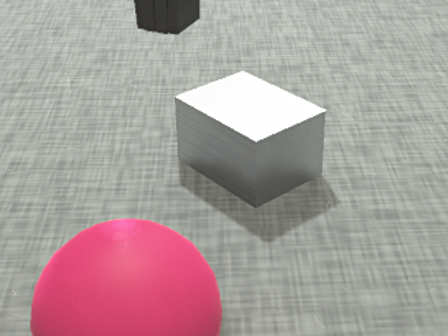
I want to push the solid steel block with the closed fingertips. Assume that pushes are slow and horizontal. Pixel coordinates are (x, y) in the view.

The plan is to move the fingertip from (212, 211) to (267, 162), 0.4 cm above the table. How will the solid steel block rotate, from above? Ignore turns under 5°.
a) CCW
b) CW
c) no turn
a
